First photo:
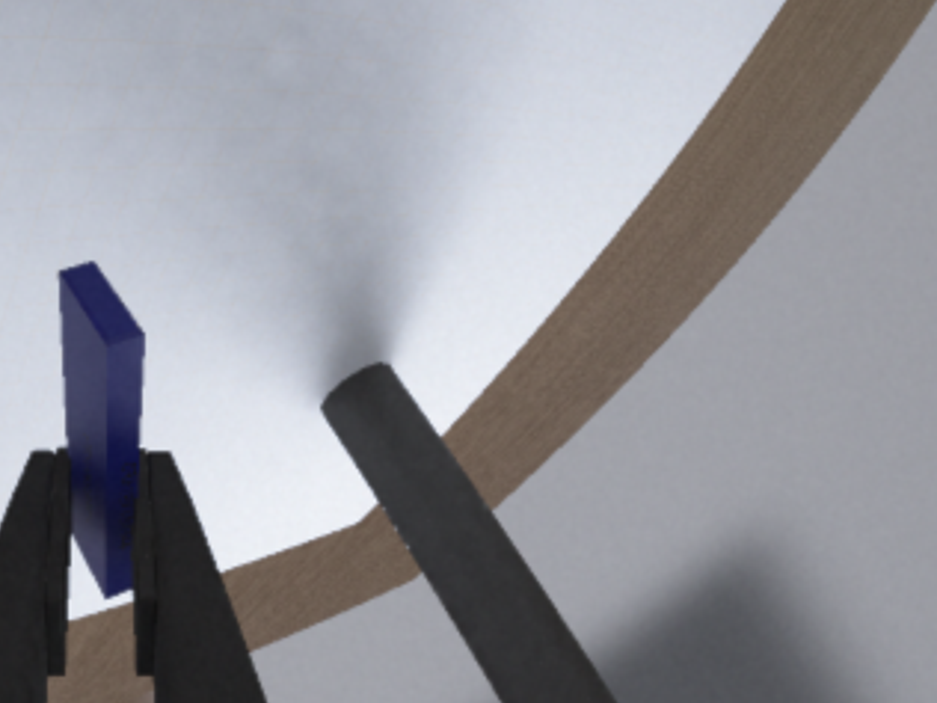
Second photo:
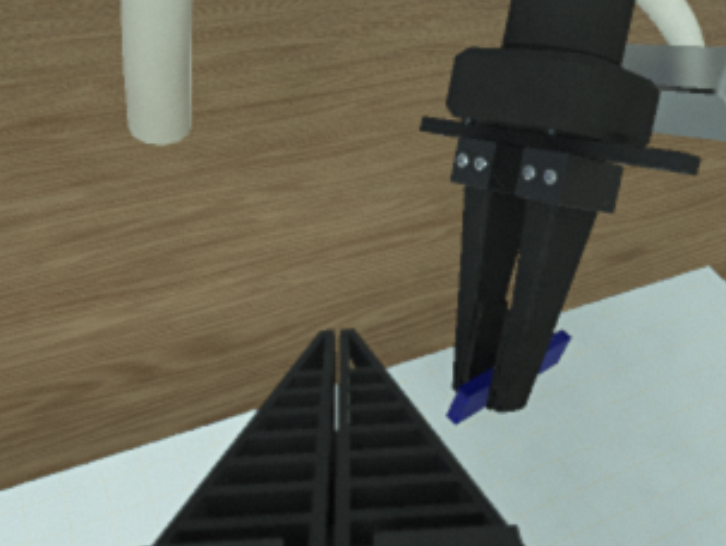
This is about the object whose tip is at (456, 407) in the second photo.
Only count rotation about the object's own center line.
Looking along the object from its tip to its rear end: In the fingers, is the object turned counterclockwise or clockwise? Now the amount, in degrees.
24 deg clockwise
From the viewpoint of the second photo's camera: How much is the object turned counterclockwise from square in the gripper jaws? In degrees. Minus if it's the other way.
-24
